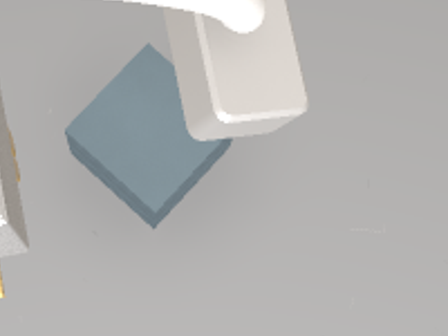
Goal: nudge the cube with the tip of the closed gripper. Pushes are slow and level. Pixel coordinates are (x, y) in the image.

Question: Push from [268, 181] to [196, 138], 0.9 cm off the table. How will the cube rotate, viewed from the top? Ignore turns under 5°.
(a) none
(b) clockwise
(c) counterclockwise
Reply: c
